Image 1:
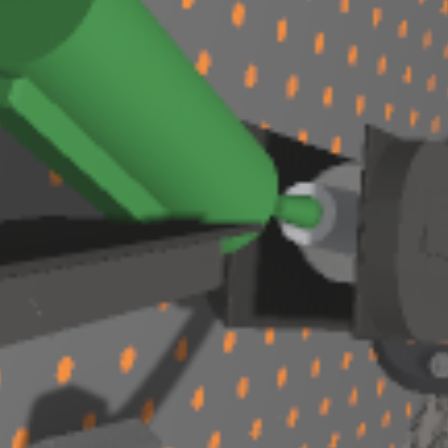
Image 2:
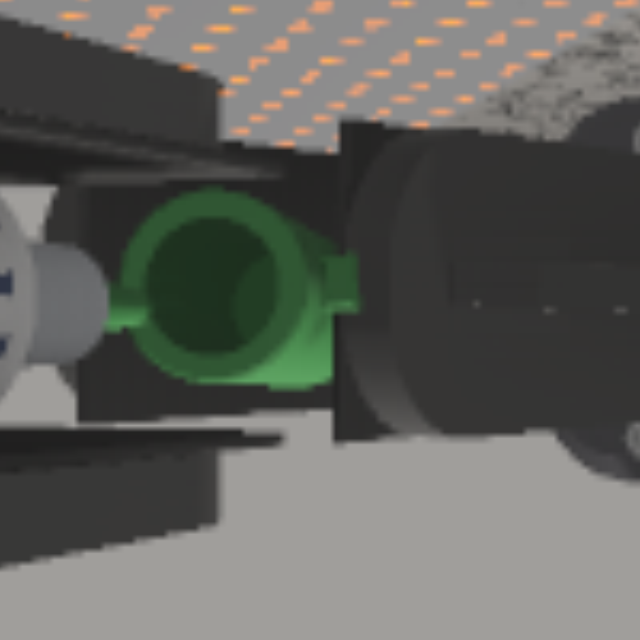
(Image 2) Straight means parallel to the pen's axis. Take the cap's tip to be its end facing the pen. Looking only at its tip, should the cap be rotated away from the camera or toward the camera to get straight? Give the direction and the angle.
Away from the camera, 17°
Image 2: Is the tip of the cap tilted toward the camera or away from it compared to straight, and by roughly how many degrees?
Toward the camera, 17°
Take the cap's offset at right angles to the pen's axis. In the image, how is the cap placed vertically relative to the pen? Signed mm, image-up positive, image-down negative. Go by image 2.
+2 mm
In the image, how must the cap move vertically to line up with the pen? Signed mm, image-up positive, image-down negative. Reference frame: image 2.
-2 mm
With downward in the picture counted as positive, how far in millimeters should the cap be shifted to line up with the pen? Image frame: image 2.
+2 mm
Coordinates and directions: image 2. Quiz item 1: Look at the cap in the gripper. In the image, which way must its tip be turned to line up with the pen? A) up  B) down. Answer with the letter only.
B
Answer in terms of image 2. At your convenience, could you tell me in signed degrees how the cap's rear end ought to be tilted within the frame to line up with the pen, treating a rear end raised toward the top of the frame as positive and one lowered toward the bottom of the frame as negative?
+2°
